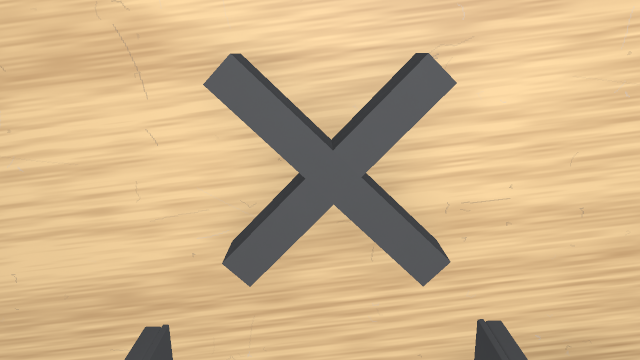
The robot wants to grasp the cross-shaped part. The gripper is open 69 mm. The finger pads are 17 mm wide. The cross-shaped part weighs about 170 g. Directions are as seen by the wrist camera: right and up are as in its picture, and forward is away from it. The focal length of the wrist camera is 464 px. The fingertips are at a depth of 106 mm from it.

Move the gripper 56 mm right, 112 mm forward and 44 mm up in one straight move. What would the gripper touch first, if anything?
Nothing

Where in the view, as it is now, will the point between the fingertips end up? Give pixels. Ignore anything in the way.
[440, 171]

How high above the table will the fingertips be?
54 mm
